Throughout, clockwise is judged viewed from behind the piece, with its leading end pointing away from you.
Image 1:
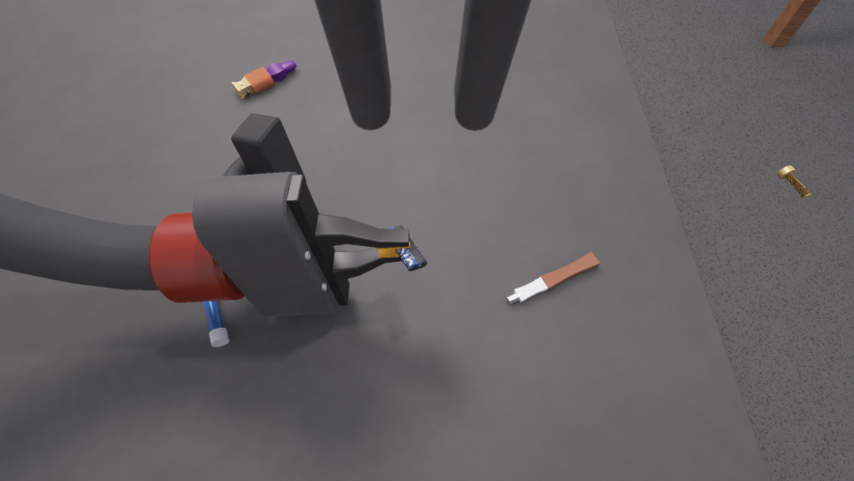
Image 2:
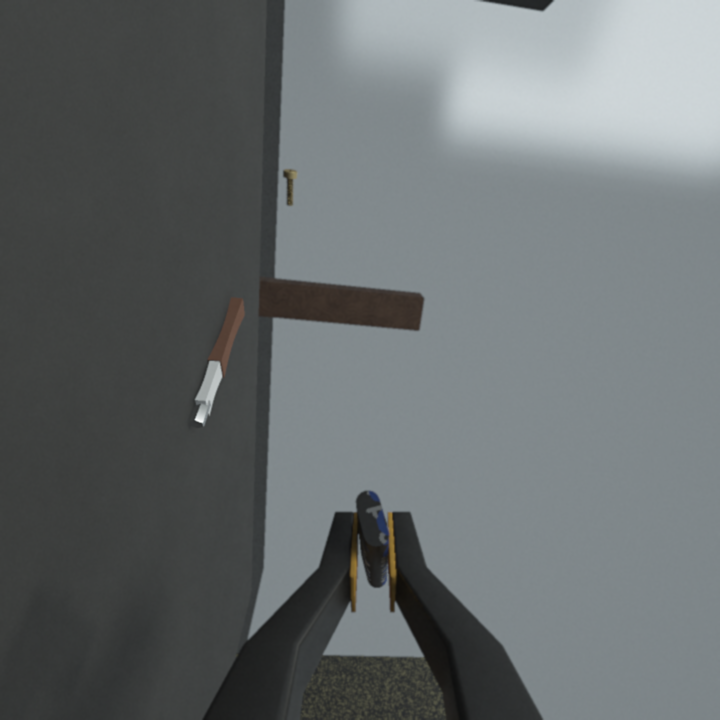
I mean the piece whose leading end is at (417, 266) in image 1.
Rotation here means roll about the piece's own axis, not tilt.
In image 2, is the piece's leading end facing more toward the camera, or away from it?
away
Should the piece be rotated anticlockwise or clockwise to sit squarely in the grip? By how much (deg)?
clockwise, 15°
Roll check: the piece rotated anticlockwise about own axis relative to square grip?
yes
